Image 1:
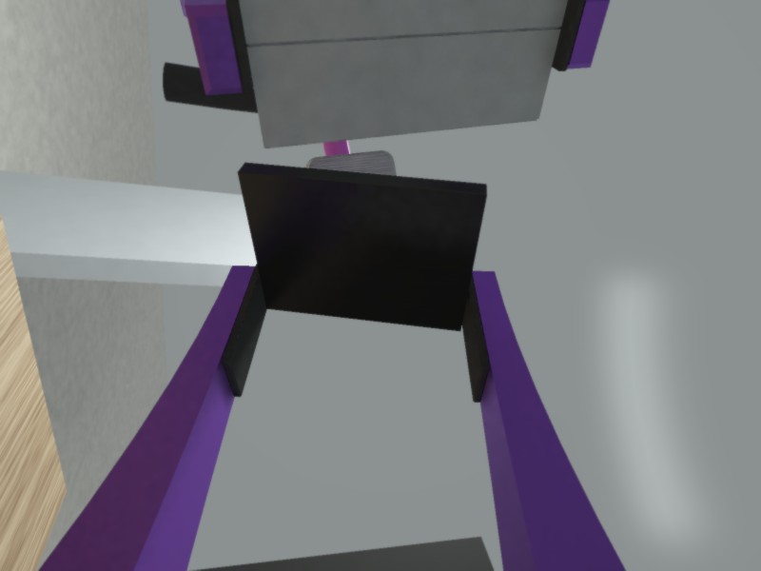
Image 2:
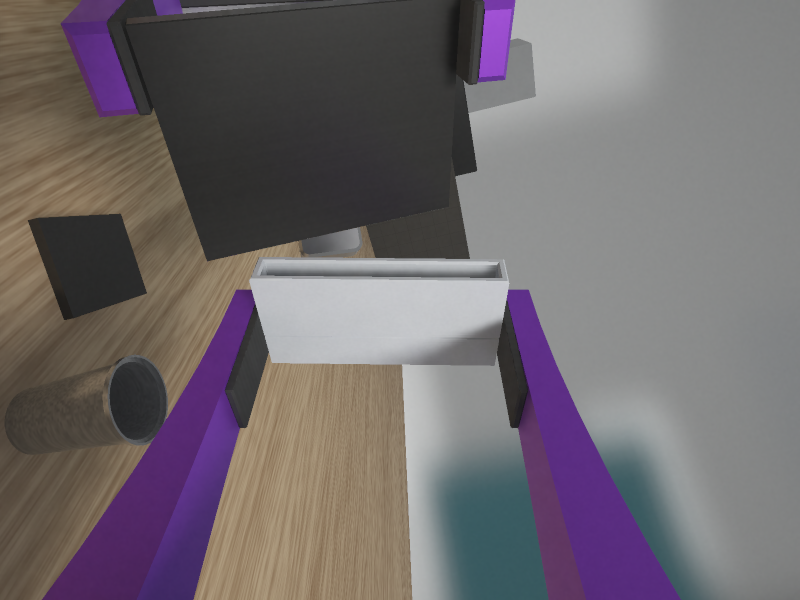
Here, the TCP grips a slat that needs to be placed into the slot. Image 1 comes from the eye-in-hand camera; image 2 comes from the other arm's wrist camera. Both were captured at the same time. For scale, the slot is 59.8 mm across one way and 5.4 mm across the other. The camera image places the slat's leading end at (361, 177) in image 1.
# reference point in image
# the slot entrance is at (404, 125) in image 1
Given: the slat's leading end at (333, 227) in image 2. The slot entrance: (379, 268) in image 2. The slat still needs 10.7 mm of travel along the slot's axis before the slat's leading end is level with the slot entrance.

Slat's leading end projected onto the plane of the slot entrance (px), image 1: (360, 134)
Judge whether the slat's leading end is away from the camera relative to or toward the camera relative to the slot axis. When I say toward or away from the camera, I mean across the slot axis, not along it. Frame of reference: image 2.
Away
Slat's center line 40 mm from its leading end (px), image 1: (363, 298)
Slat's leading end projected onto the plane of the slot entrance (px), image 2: (338, 262)
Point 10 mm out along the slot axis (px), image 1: (402, 165)
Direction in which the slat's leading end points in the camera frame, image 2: [0.01, 0.75, 0.66]
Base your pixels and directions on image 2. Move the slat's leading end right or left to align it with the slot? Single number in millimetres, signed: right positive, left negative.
10.4
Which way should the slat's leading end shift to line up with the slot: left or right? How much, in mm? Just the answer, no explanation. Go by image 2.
Right, 10.4 mm
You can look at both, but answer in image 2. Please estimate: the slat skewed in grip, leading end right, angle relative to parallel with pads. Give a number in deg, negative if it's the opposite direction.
0
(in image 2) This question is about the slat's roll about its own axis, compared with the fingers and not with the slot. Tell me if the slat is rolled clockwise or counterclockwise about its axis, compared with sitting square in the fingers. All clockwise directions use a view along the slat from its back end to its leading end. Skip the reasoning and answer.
Counterclockwise
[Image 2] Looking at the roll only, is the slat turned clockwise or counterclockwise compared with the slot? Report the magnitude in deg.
Counterclockwise, 23°
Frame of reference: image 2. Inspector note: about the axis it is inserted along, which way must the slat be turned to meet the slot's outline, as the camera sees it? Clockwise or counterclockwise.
clockwise
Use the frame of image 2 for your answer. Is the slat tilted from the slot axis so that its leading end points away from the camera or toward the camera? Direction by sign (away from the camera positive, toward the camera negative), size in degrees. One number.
0
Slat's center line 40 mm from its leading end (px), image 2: (311, 48)
